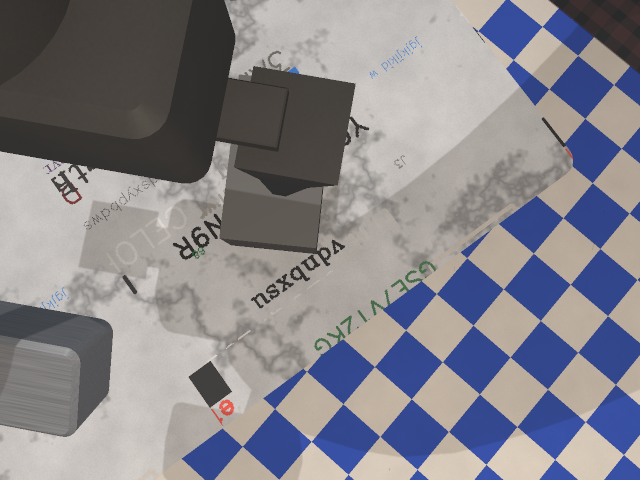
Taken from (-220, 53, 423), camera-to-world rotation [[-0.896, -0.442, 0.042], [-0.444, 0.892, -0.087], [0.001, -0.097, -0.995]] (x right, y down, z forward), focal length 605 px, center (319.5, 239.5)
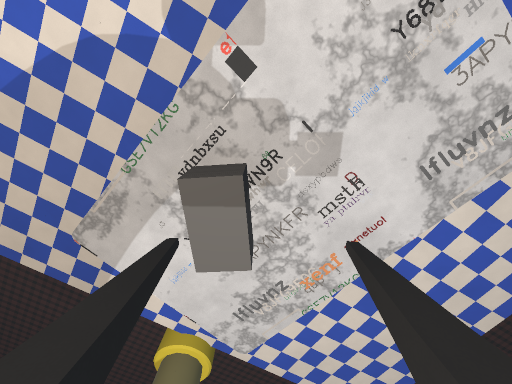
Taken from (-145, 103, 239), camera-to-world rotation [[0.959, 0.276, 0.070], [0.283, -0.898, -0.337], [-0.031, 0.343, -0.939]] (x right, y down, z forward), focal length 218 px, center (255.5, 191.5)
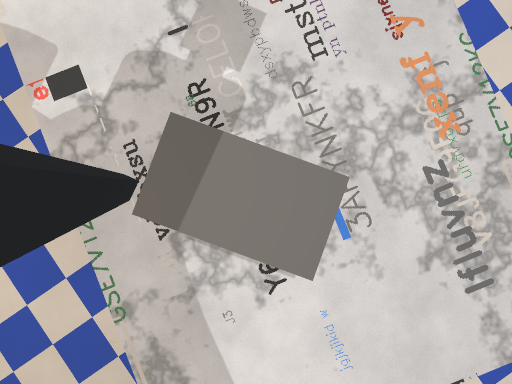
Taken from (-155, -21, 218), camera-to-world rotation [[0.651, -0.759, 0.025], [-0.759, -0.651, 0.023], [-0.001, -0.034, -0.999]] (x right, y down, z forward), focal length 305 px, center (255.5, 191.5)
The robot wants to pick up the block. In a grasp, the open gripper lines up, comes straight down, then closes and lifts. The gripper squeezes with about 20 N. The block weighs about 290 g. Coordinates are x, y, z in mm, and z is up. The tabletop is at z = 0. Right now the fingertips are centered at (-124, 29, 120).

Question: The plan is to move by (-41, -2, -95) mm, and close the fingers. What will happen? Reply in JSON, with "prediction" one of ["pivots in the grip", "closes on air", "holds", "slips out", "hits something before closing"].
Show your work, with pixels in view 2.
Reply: Open fingertips: (172, 181) and (274, 182)
Their height above the table: 25 mm
Way in: clear.
The fingers overlap it by 25 mm from their tips.
Width at the pads: 60 mm
Once gripped, the pads press on it head-on.
Weight: about 290 g
Center of mass: (221, 216), 40 mm horizontally from the middle of where it's gripped
The pads can hold that.
Answer: {"prediction": "holds"}

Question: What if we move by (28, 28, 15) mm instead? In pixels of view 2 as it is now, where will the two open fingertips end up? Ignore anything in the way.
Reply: (228, 228) and (428, 231)

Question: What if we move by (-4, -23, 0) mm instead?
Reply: (166, 268) and (324, 271)
